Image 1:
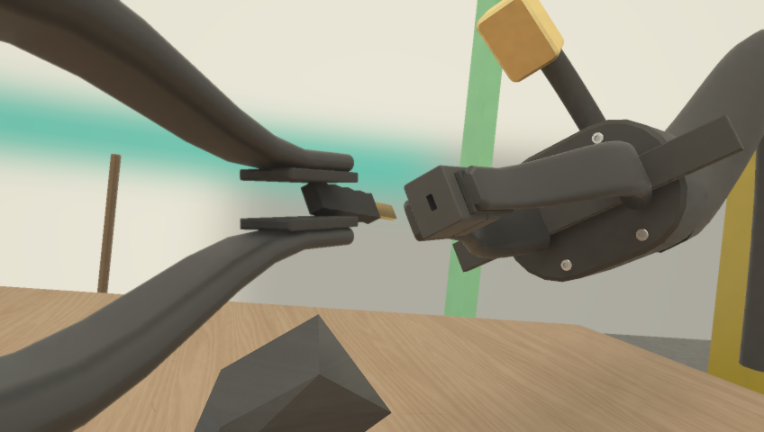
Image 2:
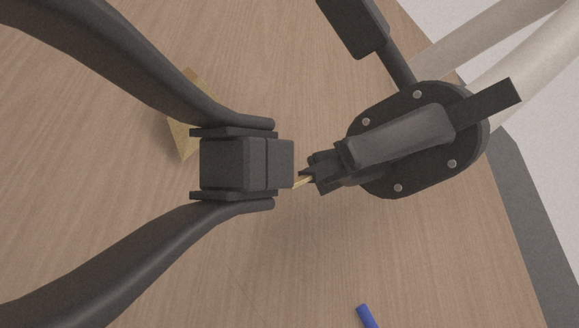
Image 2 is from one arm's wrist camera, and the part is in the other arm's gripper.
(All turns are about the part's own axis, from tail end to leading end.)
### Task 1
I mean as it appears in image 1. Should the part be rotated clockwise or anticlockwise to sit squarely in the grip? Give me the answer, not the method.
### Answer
Clockwise

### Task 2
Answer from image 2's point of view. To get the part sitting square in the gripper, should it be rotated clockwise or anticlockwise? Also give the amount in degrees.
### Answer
25 deg anticlockwise

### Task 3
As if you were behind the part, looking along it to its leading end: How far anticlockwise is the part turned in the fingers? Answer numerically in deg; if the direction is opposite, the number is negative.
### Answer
25

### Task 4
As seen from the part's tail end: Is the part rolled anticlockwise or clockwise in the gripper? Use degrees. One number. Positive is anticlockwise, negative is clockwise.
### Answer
25
